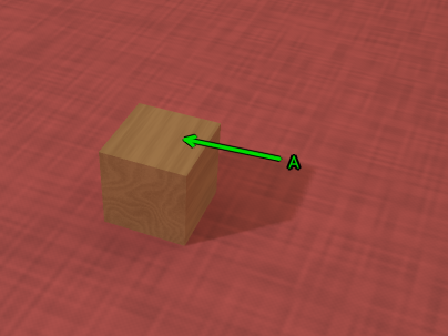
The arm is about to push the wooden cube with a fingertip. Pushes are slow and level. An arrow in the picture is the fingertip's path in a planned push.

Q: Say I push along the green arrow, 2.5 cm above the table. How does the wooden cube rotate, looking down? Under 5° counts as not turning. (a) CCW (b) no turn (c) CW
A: a

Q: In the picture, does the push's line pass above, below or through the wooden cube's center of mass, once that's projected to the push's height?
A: Above it

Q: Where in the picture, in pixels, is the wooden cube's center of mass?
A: (161, 173)

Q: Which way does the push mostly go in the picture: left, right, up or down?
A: left

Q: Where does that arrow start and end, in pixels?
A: From (279, 158) to (185, 139)
